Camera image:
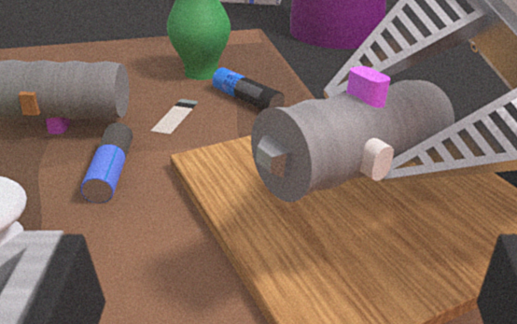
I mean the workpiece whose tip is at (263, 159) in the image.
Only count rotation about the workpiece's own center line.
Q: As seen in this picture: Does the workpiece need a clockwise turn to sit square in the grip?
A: Yes
